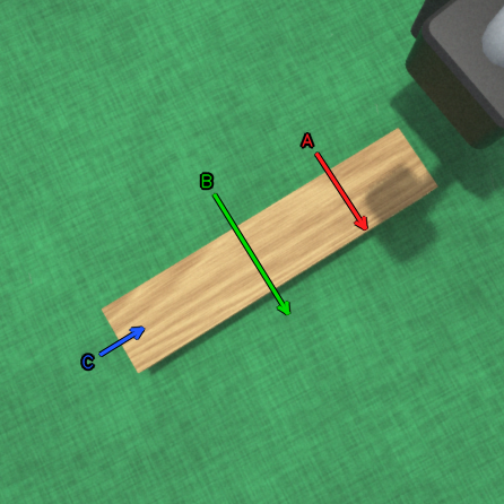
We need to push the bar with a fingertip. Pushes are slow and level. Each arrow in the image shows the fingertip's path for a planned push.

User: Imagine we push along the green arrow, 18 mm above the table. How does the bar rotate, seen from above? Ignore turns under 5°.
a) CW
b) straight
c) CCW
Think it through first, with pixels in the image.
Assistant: The push goes from (214, 195) to (287, 312).
In the image, it goes mostly down.
The center of mass is at (272, 249).
The push's line passes left of the center of mass.
Pushing down, left of the center of mass, turns it counterclockwise.
Answer: c
